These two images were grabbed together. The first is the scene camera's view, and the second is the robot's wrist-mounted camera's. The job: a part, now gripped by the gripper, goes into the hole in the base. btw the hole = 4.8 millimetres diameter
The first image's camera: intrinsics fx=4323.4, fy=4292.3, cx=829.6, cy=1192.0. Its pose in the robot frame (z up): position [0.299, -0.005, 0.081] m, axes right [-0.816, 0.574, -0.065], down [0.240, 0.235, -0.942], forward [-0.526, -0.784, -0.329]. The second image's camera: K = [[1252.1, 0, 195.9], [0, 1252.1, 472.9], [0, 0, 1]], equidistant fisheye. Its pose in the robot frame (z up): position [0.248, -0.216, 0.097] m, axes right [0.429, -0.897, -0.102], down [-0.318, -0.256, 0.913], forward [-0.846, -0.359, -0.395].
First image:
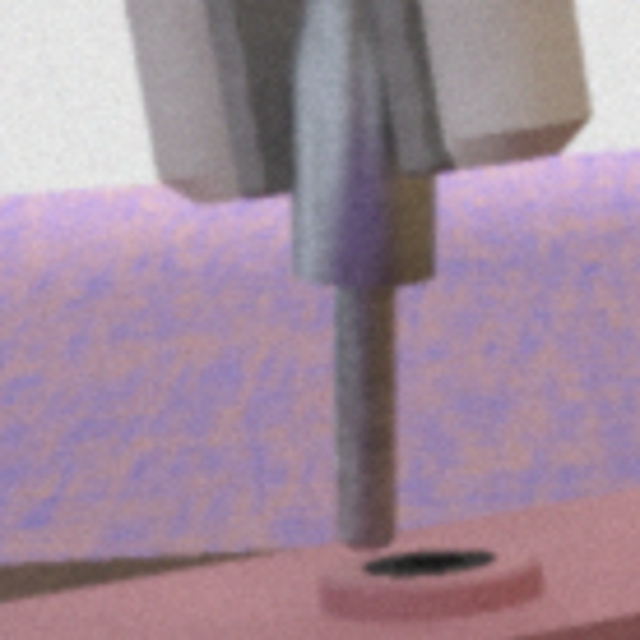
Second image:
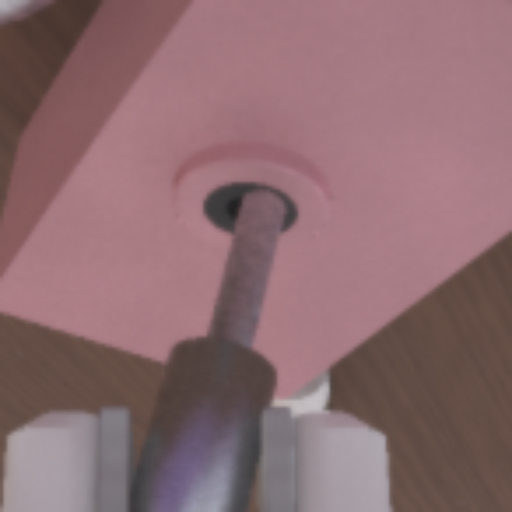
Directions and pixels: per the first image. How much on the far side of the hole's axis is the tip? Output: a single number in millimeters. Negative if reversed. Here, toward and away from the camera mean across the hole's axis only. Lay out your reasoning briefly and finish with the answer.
The first image: tip at x=366, y=544, hole at x=429, y=563
The second image: tip at x=265, y=199, hole at x=250, y=210
Let g be the gap along the axis, d the offset away from the first image's camera, and s the offset to the right in the first image
s ≈ -4.0 mm
In the first image it looks 1.6 mm out along the axis: 0.98 g + 0.18 d = 1.6
In the second image it looks 1.3 mm across the axis (right is positive): 0.6 d - 0.8 s = 1.3
Solving: g = 2.2 mm, d = -3.2 mm
Final answer: -3.2
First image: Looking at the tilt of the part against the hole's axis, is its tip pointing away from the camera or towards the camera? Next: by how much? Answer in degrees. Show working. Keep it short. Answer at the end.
If it were straight, the part would be seen about 80° from end-on
It's seen about 75° from end-on
Its rear end leans 80 - 75 = 5° towards the camera, so its tip points away from the camera
Final answer: Away, 5 deg
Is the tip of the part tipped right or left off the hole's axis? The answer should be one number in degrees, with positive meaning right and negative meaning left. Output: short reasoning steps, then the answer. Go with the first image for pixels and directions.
Tip at x=366, y=544
30 mm back along its center line: x=362, y=83
If it were straight, that would be at x=319, y=80
The difference has a component of 43.2 px right
At about 15.86 px/mm, that's 43.2 / 15.86 = 2.7 mm
Its rear end leans asin(2.7 / 30) = 5° that way, so its tip points left
Final answer: -5
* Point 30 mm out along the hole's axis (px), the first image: x=384, y=106
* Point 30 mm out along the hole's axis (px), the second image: x=220, y=502
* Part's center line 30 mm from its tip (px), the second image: x=190, y=496
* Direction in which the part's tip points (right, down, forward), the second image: [0.22, -0.89, 0.40]
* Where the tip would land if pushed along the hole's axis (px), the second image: x=267, y=180
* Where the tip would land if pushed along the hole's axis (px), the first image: x=369, y=577
